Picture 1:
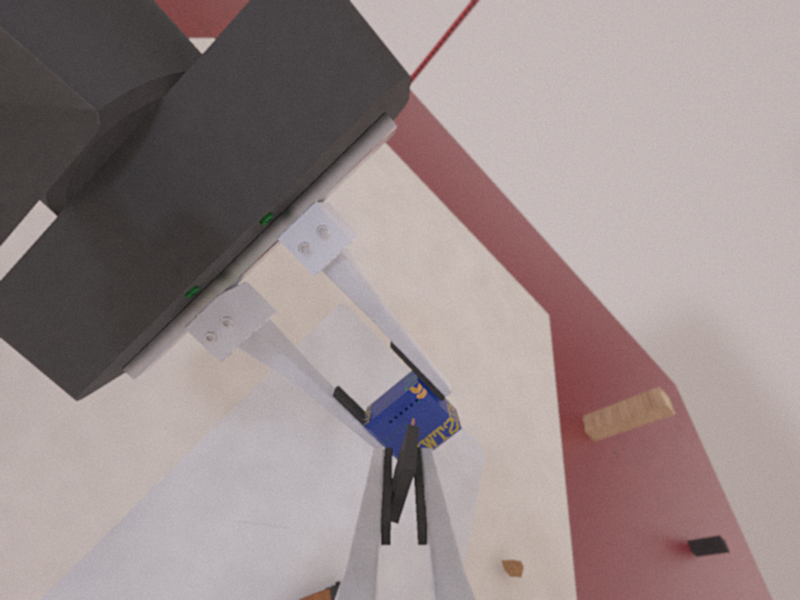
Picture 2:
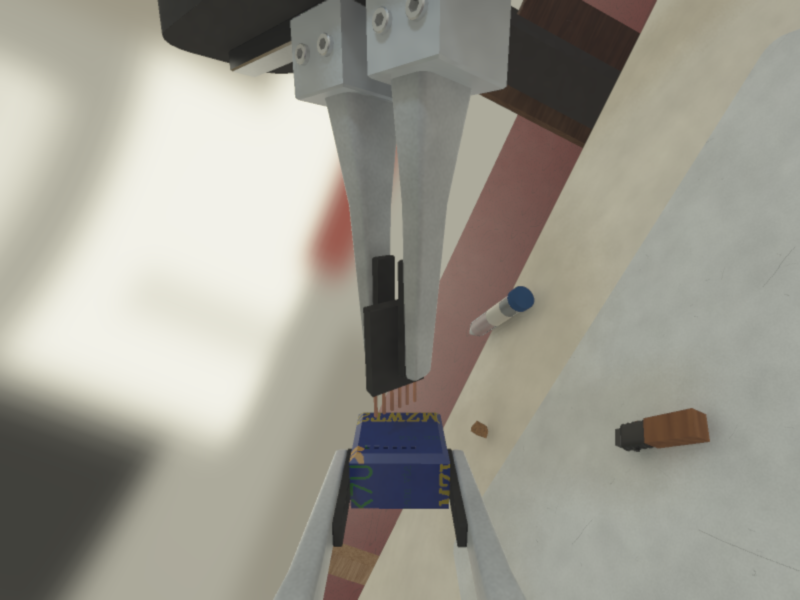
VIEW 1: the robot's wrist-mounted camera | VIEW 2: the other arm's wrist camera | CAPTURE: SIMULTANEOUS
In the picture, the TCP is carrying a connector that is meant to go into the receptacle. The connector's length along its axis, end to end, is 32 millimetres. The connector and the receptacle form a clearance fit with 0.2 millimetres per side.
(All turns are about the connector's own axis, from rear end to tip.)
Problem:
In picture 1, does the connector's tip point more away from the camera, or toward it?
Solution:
away
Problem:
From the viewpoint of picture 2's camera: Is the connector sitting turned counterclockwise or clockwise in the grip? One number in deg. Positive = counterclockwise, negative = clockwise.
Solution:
-17
